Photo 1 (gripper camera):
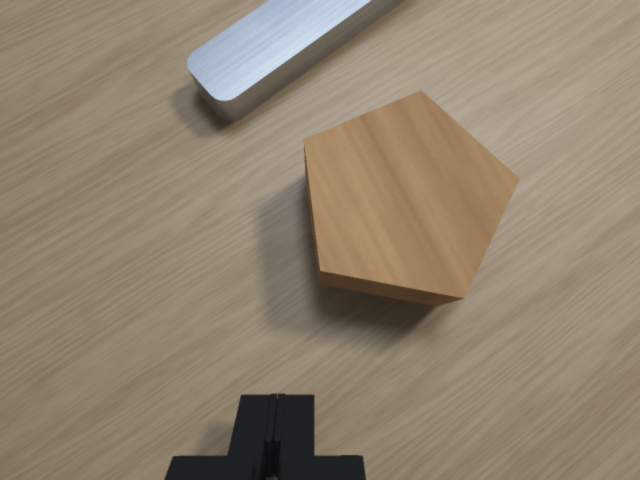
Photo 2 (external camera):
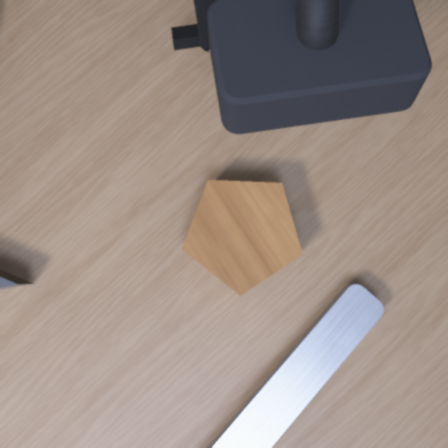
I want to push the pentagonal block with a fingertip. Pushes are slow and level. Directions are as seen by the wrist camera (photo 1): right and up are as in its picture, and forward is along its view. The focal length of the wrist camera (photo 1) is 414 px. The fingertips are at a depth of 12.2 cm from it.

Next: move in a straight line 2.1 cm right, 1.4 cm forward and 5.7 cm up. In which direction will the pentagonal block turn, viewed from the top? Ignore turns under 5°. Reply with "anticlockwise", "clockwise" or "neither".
clockwise

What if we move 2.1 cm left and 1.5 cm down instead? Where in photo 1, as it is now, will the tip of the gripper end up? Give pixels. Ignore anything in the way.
(206, 461)

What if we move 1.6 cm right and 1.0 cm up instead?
(331, 375)

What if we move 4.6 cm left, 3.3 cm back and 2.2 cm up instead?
(46, 372)
